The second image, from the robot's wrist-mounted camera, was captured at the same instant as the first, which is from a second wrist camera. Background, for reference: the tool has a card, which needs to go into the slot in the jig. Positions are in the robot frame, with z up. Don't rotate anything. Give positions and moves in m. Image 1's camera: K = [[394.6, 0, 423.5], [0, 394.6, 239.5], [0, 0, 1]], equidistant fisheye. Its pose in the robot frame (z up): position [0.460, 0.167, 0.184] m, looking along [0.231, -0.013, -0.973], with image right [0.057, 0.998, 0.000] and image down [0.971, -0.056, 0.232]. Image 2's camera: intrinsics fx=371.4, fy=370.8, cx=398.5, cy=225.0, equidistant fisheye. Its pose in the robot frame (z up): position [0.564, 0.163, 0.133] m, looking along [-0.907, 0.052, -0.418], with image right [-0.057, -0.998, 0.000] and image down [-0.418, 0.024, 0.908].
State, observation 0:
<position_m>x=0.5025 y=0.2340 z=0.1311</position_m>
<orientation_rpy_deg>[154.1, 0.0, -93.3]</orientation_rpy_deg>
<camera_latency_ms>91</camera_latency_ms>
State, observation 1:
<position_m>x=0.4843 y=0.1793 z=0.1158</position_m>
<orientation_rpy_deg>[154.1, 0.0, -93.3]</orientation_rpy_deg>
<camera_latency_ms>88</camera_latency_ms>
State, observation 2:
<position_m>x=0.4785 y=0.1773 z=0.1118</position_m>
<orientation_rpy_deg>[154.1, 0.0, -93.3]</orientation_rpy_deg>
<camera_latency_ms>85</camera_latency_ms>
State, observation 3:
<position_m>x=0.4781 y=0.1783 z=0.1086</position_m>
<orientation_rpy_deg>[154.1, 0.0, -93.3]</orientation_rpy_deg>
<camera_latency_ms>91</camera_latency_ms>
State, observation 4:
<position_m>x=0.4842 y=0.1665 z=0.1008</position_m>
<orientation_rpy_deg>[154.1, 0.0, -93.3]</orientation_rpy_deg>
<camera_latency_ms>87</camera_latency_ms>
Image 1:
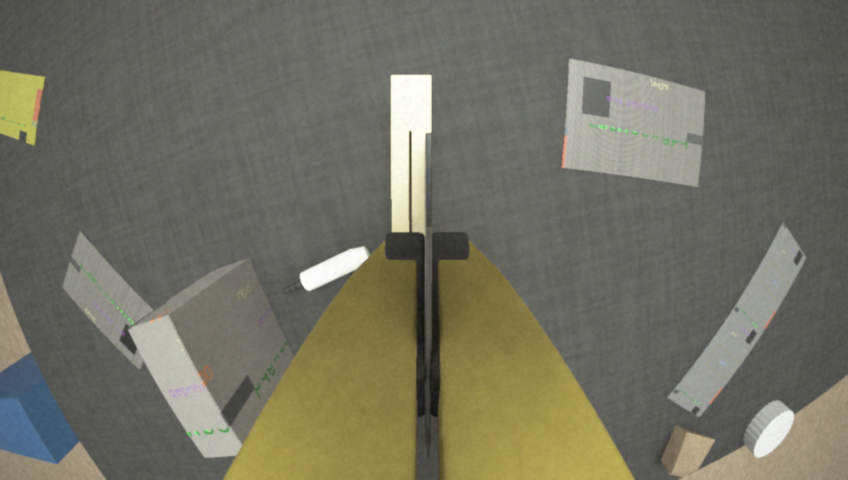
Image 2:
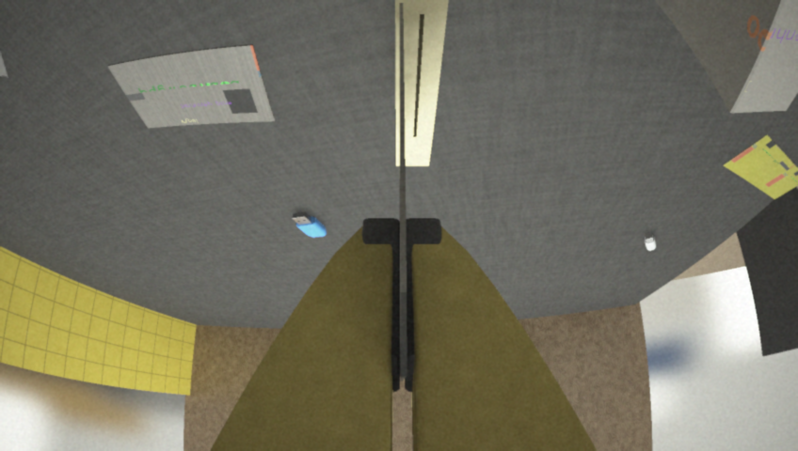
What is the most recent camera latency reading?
87 ms
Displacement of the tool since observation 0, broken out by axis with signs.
x=-0.0183 y=-0.0675 z=-0.0303
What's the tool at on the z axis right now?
0.1008
